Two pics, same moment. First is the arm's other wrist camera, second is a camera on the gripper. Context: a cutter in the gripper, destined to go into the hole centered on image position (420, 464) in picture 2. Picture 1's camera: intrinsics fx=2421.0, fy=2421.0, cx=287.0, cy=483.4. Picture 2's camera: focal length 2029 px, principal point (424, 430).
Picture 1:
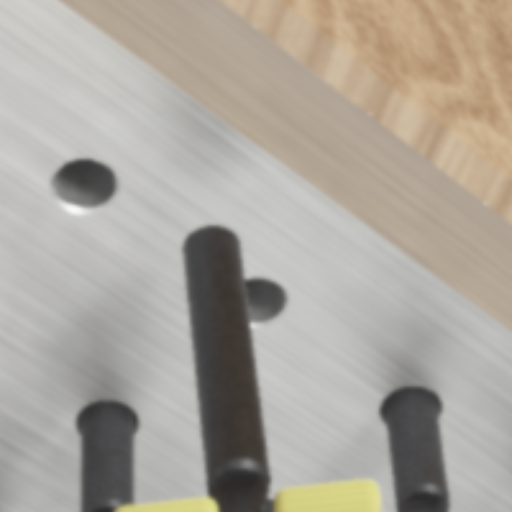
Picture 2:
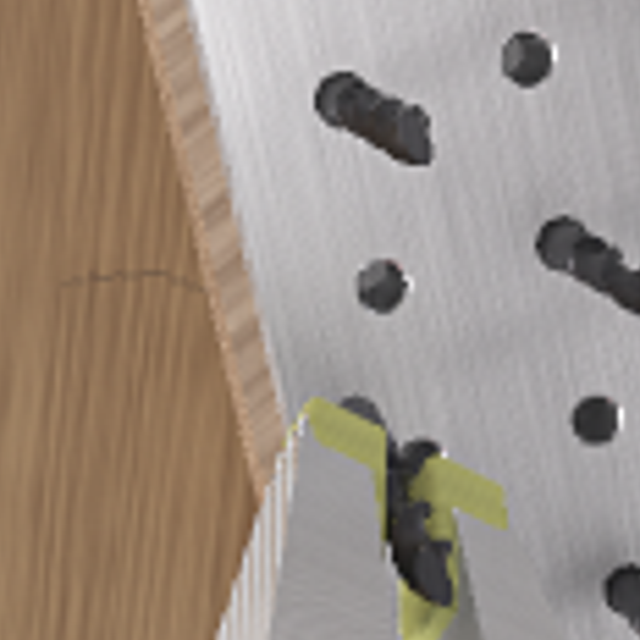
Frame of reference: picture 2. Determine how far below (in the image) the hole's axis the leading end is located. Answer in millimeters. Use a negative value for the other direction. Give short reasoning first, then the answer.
Leading end at (355, 417), hole at (420, 464)
Gap along the axis ≈ 6.8 mm
Pushed straight in, it lands at (347, 404)
Its miss has a component of 62.1 px toward the top of the picture
Scale that way ≈ 8.65 px/mm
Offset = 62.1 / 8.65 = 7.2 mm
Answer: -7.2

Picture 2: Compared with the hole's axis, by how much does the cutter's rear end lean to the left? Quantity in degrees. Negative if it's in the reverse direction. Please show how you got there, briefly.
Leading end at (355, 417)
50 mm back along its center line: (412, 531)
If it were straight, that would be at (434, 544)
The difference has a component of 22.1 px to the left
At about 11.64 px/mm, that's 22.1 / 11.64 = 1.9 mm
Its rear end leans asin(1.9 / 50) = 2° that way, so its leading end points to the right
Answer: 2

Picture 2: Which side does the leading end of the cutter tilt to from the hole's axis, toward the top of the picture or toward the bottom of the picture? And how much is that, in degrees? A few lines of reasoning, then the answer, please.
Leading end at (355, 417)
50 mm back along its center line: (412, 531)
If it were straight, that would be at (434, 544)
The difference has a component of 13.8 px toward the top of the picture
At about 11.35 px/mm, that's 13.8 / 11.35 = 1.2 mm
Its rear end leans asin(1.2 / 50) = 1° that way, so its leading end points toward the bottom of the picture
Answer: 1 degree down

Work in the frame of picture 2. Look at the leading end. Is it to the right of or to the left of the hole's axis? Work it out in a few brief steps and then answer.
Leading end at (355, 417), hole at (420, 464)
Gap along the axis ≈ 6.8 mm
Pushed straight in, it lands at (347, 404)
Its miss has a component of 72.8 px to the left
Scale that way ≈ 8.79 px/mm
Offset = 72.8 / 8.79 = 8.3 mm
Answer: left
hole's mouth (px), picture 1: (84, 186)
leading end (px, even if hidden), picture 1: (211, 244)
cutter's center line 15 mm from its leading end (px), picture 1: (224, 362)
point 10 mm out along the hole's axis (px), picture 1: (84, 261)
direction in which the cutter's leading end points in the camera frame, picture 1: [-0.10, -0.72, 0.69]
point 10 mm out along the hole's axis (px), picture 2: (435, 485)
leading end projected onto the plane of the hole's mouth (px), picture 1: (208, 193)
